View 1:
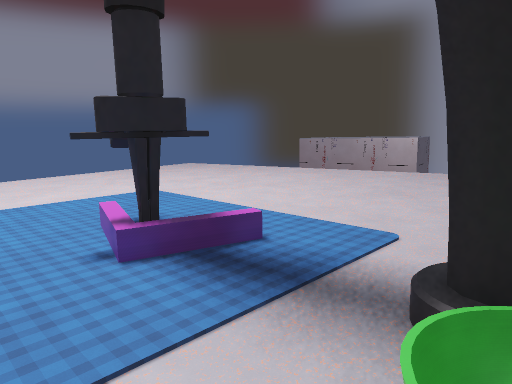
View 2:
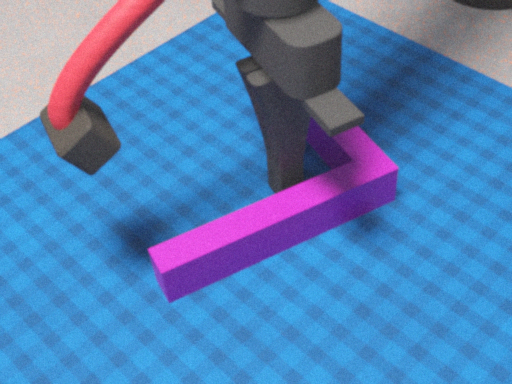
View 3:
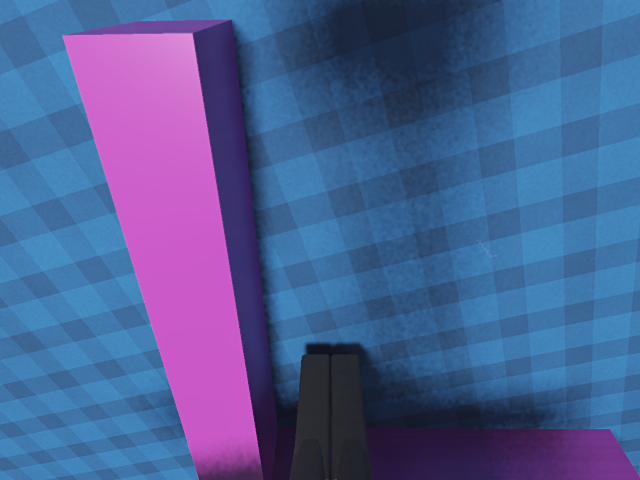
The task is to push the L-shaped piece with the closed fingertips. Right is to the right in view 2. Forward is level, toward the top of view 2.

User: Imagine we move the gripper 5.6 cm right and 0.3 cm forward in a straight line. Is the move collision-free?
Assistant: No
